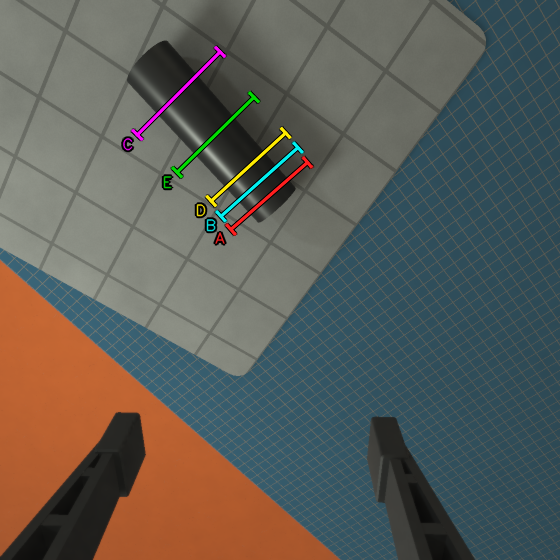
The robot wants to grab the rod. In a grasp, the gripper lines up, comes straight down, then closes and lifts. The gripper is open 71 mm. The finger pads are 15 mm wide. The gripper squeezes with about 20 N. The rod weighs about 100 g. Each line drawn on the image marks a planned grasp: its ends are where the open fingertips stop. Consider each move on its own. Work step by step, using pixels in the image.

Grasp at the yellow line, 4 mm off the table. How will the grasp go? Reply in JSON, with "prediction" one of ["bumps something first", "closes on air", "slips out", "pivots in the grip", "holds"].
Open fingertips: (211, 200) and (285, 132)
Way in: clear.
The fingers overlap it by 31 mm from their tips.
Width at the pads: 35 mm
Once gripped, the pads press on it head-on.
Weight: about 100 g
Center of mass: (215, 137), 28 mm horizontally from the middle of where it's gripped
The pads can hold that.
Answer: {"prediction": "holds"}

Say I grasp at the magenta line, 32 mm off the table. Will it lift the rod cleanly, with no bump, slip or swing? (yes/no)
Open fingertips: (137, 134) and (220, 51)
Way in: clear.
The fingers overlap it by 3 mm from their tips.
They meet a corner or a slope.
That's too steep for friction to hold.
Answer: no
